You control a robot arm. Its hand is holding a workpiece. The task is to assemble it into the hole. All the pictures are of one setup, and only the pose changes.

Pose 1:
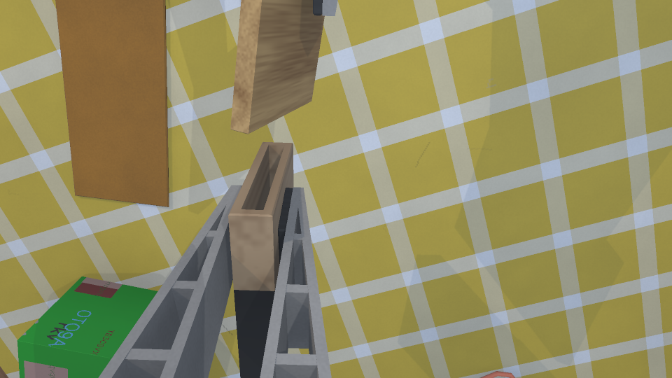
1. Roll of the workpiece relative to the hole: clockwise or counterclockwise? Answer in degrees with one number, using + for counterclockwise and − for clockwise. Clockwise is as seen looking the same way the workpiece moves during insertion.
-16
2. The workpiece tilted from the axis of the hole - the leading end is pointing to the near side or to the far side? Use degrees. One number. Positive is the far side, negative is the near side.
-1
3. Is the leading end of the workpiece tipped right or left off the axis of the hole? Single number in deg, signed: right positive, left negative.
-8
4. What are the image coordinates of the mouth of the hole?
(266, 171)
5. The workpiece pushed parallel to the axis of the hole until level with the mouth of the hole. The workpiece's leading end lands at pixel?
(278, 169)
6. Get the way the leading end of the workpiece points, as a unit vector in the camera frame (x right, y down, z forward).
[-0.17, 0.90, 0.39]
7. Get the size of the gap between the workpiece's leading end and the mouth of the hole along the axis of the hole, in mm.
18 mm

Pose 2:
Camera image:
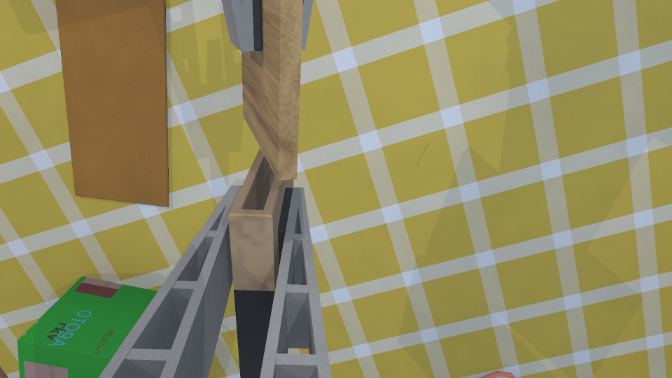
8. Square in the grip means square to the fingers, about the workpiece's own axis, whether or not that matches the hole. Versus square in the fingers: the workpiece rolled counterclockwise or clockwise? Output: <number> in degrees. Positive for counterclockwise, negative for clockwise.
0
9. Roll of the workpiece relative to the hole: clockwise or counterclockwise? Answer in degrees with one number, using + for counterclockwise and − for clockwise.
21
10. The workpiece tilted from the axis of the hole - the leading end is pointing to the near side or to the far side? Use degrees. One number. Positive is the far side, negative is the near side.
3
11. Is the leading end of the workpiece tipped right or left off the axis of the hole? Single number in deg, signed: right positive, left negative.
-2
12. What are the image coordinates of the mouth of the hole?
(266, 171)
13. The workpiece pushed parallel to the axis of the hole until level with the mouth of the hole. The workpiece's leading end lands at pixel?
(267, 171)
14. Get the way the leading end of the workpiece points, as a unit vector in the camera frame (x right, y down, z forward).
[-0.07, 0.88, 0.47]
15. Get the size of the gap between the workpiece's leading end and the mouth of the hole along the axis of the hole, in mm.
9 mm

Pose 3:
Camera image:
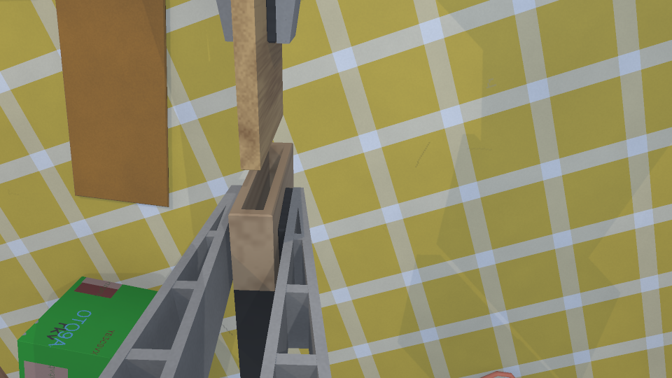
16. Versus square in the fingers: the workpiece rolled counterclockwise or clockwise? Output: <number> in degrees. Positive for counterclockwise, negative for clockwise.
0
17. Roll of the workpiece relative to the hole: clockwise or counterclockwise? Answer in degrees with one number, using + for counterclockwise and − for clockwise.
0
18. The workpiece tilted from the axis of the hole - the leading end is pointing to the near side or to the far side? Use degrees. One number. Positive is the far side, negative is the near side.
0
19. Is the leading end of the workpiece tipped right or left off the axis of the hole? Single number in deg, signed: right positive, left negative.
0
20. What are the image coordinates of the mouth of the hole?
(266, 171)
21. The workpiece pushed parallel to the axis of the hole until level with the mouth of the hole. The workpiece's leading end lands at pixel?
(266, 171)
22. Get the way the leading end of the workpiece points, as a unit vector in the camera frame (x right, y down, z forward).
[-0.03, 0.90, 0.43]
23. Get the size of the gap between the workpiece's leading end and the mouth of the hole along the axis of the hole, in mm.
11 mm

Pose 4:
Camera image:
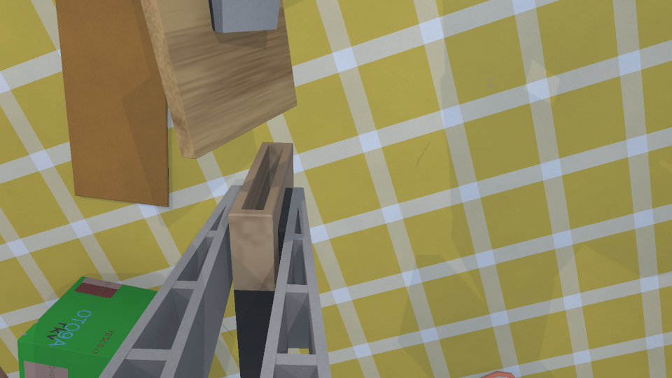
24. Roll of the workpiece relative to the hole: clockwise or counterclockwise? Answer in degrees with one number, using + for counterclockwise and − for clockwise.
-27
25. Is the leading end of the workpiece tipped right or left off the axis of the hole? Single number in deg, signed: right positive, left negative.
8
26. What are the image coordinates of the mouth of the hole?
(266, 171)
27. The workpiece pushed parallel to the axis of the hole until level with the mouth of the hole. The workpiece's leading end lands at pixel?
(249, 169)
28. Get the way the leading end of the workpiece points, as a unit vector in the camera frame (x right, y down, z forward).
[0.10, 0.90, 0.43]
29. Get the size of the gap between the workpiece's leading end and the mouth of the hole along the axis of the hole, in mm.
13 mm

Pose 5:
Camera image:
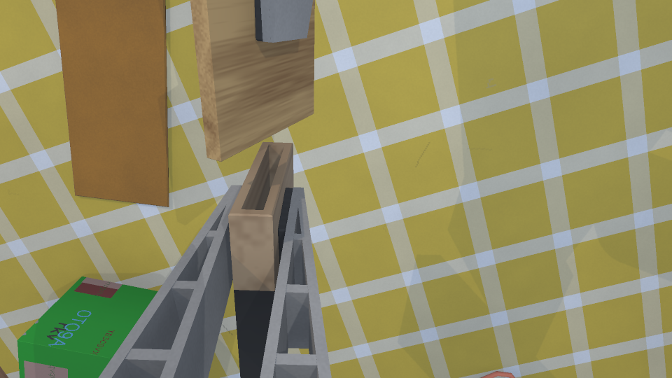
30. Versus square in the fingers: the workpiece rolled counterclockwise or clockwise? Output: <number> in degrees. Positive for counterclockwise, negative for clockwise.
0
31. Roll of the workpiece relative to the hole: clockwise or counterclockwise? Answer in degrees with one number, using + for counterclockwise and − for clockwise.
-27
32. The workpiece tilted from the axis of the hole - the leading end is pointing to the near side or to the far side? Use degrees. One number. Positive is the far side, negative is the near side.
2
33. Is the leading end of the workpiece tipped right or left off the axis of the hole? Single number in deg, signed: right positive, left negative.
0
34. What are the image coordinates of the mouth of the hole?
(266, 171)
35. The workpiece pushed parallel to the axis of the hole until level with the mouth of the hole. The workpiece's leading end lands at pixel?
(268, 164)
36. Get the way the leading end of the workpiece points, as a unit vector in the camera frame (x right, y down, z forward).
[-0.03, 0.89, 0.46]
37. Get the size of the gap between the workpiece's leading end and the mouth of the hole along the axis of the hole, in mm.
10 mm

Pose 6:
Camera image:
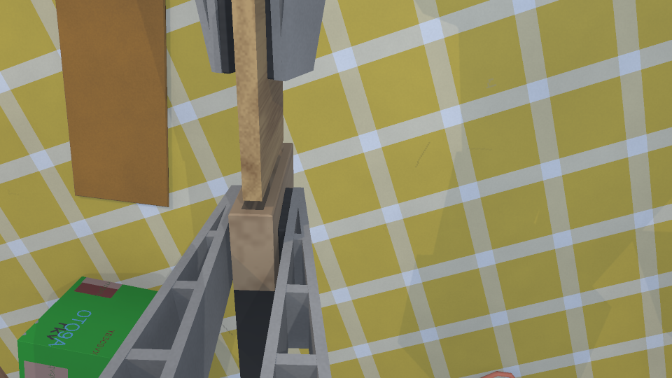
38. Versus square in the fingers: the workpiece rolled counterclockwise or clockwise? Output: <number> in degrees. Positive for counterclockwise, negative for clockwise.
22
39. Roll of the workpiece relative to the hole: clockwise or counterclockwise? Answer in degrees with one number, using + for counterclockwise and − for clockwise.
0
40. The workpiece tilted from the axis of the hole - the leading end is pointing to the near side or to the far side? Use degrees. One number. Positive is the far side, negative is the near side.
0
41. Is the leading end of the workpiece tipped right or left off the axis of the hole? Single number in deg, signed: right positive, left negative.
0
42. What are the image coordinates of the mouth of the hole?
(266, 171)
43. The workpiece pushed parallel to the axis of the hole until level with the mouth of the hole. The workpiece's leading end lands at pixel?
(266, 171)
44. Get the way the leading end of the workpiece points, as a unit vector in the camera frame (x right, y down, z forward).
[-0.04, 0.91, 0.42]
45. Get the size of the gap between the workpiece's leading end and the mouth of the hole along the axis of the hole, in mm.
2 mm
